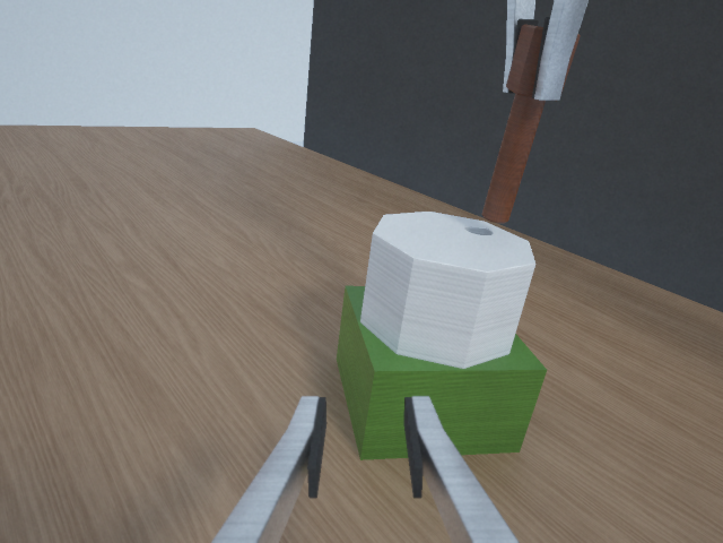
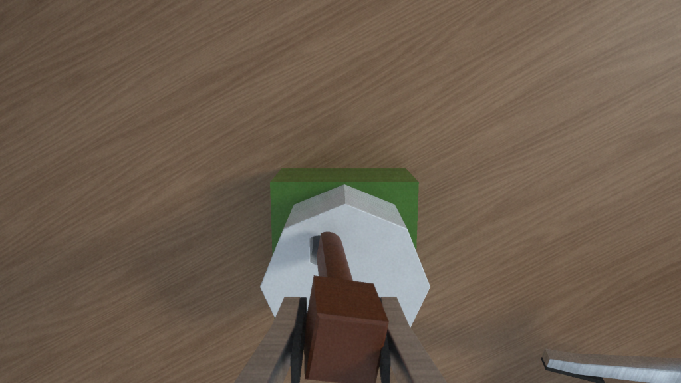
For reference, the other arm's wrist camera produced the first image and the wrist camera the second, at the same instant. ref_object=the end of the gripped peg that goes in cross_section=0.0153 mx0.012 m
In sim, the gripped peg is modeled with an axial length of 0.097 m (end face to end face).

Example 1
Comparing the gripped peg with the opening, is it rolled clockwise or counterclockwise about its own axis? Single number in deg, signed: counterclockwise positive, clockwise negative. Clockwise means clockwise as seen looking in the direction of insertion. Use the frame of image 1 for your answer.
-10
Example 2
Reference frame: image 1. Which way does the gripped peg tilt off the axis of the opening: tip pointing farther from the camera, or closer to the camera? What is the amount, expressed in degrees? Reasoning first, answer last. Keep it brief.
If it were straight, the gripped peg would be seen about 75° from end-on
It's seen about 70° from end-on
Its rear end leans 75 - 70 = 5° closer to the camera, so its tip points farther from the camera
=> 5° farther
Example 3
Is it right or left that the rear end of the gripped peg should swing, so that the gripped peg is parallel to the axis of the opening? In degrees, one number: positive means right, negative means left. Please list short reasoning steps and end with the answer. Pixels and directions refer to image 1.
Tip at [494, 218]
50 mm back along its center line: [520, 129]
If it were straight, that would be at [517, 127]
The difference has a component of 4.1 px right
At about 1.97 px/mm, that's 4.1 / 1.97 = 2.1 mm
Its rear end leans asin(2.1 / 50) = 2° that way, so its tip points left
=> -2
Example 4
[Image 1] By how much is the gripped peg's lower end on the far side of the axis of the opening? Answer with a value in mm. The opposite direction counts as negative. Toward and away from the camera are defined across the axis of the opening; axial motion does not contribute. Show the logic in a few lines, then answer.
Image 1: tip at [494, 218], opening at [478, 230]
Image 2: tip at [327, 245], opening at [319, 250]
Let g be the gap along the axis, d the offset away from image 1's camera, and s the offset to the right in image 1
s ≈ 7.2 mm
In image 1 it looks 8.2 mm out along the axis: 0.96 g + 0.29 d = 8.2
In image 2 it looks 3.6 mm across the axis (right is positive): -0.94 d + 0.33 s = 3.6
Solving: g = 8.9 mm, d = -1.3 mm
=> -1.3
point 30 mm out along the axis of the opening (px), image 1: [490, 179]
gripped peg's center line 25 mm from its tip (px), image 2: [330, 263]
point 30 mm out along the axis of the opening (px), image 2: [315, 272]
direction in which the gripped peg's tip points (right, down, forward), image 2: [-0.09, -0.20, 0.98]
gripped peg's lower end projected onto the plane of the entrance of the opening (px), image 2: [327, 240]
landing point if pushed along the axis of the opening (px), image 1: [491, 233]
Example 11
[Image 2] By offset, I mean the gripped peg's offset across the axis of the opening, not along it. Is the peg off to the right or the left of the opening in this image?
The right
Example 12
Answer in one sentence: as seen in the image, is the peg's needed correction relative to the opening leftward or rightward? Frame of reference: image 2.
Its needed correction is leftward.
